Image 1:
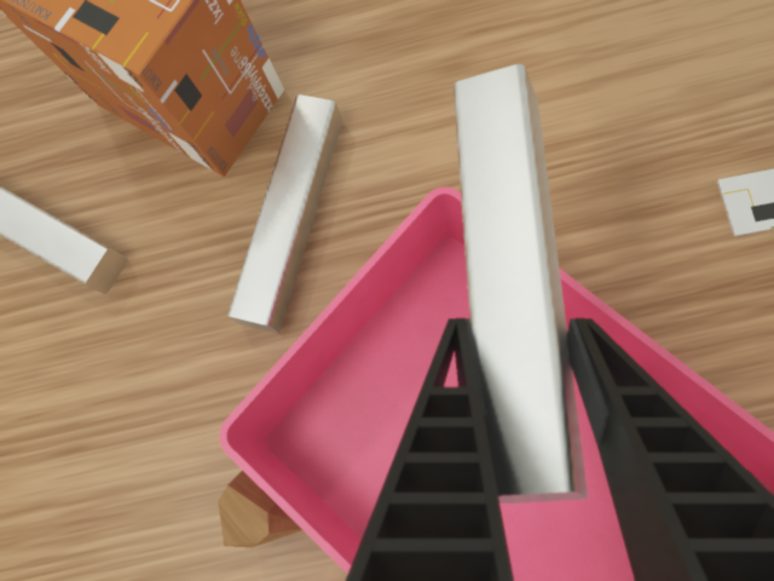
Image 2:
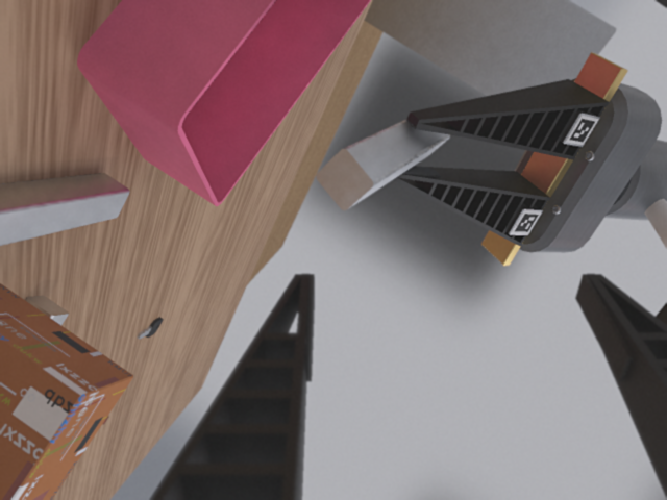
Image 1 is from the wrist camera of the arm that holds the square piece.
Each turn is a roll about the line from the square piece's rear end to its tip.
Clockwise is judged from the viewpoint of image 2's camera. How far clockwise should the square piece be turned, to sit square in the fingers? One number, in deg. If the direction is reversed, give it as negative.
-23
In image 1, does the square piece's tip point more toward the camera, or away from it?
Away
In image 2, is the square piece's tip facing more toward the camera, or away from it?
Toward
